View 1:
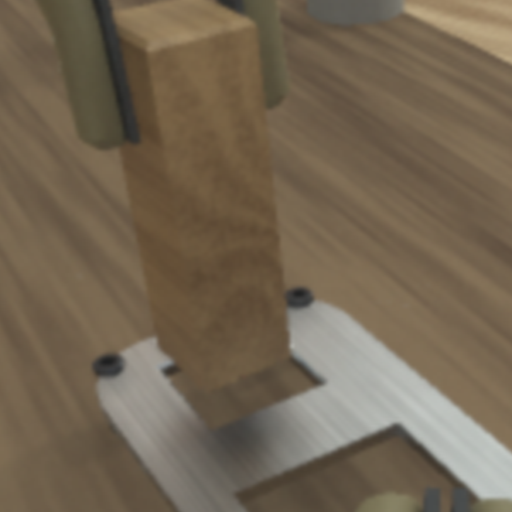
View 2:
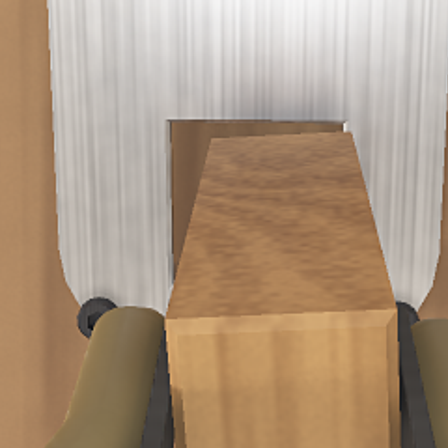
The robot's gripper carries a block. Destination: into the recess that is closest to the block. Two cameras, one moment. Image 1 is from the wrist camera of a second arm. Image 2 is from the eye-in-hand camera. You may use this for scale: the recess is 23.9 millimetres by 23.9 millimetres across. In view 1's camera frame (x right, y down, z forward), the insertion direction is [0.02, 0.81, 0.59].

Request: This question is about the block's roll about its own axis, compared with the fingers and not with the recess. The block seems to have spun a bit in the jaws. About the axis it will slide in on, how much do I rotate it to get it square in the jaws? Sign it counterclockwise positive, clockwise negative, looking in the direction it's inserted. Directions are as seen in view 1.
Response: -5°
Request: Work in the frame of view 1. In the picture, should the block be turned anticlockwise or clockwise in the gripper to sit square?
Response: clockwise
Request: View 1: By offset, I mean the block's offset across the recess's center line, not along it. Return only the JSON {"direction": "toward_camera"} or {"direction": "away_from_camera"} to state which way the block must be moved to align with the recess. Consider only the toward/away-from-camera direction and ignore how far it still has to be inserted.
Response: {"direction": "away_from_camera"}
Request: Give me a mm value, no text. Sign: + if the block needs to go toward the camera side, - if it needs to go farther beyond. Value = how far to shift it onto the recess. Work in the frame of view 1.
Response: -4.7
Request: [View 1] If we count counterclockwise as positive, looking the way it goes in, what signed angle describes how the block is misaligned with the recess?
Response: 4°
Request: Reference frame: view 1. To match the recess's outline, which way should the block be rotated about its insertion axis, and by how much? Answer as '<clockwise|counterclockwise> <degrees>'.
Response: clockwise 4
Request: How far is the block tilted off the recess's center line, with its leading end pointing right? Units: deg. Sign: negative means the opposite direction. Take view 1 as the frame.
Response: 0
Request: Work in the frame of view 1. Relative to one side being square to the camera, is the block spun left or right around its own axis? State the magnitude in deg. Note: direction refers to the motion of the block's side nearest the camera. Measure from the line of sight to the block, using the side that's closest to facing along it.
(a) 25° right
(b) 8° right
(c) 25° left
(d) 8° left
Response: a
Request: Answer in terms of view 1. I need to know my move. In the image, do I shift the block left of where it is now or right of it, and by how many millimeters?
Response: Right of it, 2.4 mm
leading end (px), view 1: (225, 355)
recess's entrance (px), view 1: (240, 374)
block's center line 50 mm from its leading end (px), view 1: (185, 97)
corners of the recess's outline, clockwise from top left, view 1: (159, 366), (266, 327), (324, 382), (211, 427)
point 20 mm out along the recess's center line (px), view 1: (228, 286)
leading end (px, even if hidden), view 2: (284, 199)
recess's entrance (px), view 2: (256, 207)
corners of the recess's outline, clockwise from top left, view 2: (169, 123), (343, 124), (339, 288), (172, 286)
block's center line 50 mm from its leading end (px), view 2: (285, 358)
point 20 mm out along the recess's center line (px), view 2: (252, 254)
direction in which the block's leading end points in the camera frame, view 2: [0.03, -0.27, 0.96]
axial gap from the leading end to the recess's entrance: 8.0 mm
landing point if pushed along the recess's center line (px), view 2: (284, 183)
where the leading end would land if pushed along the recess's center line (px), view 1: (230, 390)
